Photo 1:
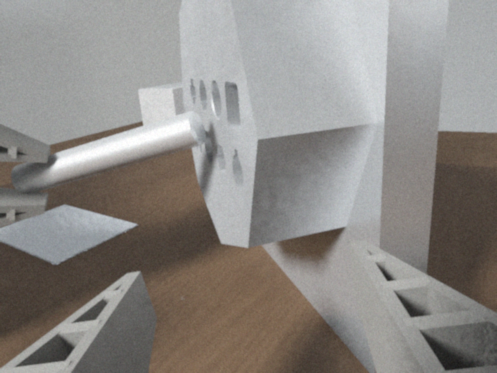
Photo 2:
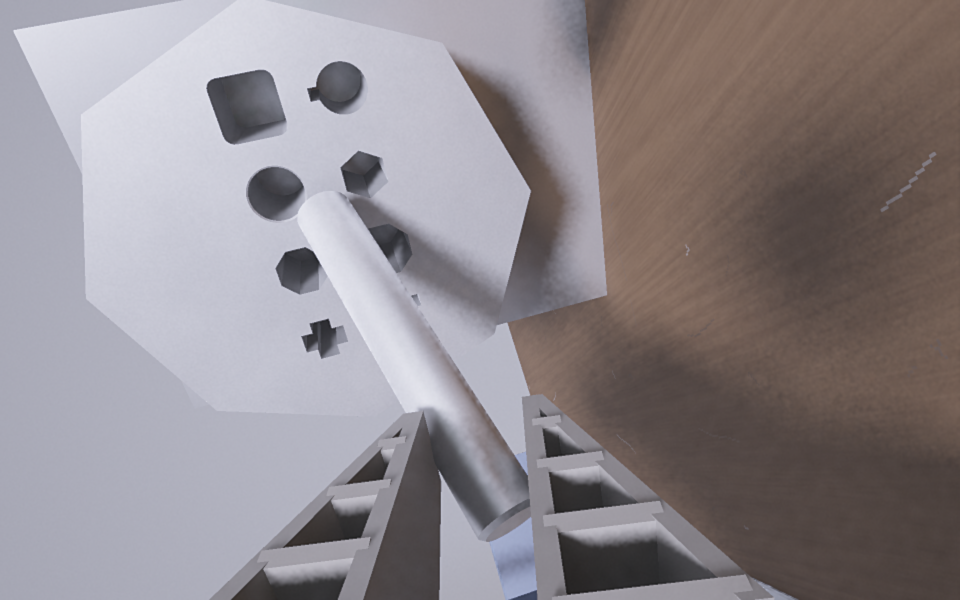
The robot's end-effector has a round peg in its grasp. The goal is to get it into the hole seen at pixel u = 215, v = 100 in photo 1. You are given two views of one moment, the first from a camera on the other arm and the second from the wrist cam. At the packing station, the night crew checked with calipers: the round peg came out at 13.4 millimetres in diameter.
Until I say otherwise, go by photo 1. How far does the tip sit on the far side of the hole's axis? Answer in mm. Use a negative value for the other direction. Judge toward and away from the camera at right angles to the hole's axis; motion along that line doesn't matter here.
6.0
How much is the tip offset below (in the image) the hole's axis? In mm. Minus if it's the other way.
9.2
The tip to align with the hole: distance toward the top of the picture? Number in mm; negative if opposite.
9.2
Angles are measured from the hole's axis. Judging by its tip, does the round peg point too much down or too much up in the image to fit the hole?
up
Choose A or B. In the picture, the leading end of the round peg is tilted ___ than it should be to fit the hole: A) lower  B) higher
B
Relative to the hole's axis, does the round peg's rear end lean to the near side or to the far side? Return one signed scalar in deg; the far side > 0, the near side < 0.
32
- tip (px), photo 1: (199, 127)
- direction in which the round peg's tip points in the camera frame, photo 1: [0.93, -0.23, -0.28]
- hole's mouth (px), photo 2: (277, 194)
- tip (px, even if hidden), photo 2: (322, 210)
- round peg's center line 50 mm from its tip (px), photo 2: (417, 366)
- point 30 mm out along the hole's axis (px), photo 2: (269, 232)
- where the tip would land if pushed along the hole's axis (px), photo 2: (322, 203)
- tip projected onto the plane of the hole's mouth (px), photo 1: (215, 125)
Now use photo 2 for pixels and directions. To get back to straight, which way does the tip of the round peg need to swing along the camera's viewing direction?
Away from the camera
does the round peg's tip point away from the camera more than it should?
no
